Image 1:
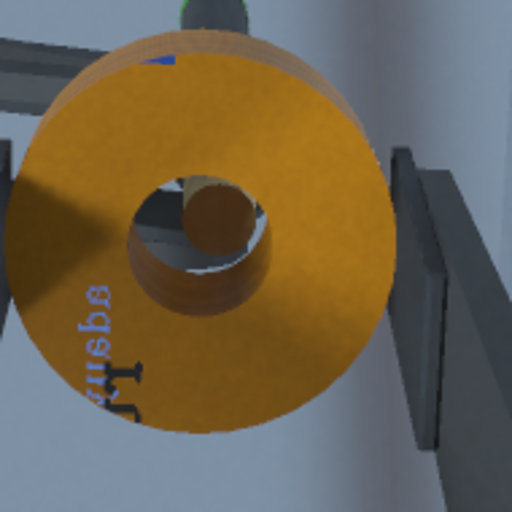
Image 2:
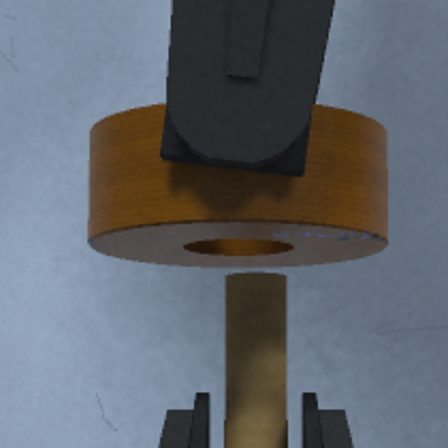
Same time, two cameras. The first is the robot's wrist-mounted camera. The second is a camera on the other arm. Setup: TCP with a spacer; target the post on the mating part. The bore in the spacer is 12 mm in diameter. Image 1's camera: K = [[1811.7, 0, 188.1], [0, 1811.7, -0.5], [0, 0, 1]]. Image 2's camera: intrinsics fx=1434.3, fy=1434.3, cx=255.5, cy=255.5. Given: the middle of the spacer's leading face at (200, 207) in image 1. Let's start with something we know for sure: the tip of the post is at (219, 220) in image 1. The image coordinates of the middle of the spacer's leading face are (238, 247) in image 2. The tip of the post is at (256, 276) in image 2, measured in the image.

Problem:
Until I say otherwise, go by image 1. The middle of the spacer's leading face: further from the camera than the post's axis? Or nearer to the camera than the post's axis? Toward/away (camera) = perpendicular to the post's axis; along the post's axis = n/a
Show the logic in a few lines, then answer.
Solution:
Image 1: leading end at (200, 207), post at (219, 220)
Image 2: leading end at (238, 247), post at (256, 276)
Let g be the gap along the axis, d the offset away from image 1's camera, and s the offset to the right in image 1
s ≈ -1.7 mm
In image 1 it looks -1.1 mm out along the axis: 0.27 g + 0.96 d + 0.02 s = -1.1
In image 2 it looks 3.1 mm out along the axis: 0.99 g - 0.13 s = 3.1
Solving: g = 2.9 mm, d = -1.9 mm
Answer: nearer
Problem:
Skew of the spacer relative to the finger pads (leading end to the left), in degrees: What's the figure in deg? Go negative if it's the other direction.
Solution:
0
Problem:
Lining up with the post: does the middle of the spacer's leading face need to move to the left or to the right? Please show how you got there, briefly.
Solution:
Leading end at (200, 207), post at (219, 220)
Gap along the axis ≈ 2.9 mm
Pushed straight on, it lands at (200, 199)
Its miss has a component of 19.1 px to the left
Scale that way ≈ 11.11 px/mm
Offset = 19.1 / 11.11 = 1.7 mm
Answer: right
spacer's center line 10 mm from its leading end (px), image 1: (200, 239)
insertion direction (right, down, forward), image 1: [0.01, -0.15, 0.99]
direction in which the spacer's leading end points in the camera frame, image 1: [0.01, -0.15, 0.99]
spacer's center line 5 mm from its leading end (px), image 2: (238, 201)
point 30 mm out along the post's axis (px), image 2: (256, 8)
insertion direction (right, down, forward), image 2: [0.00, 0.99, -0.14]
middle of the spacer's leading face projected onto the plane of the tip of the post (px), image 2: (238, 274)
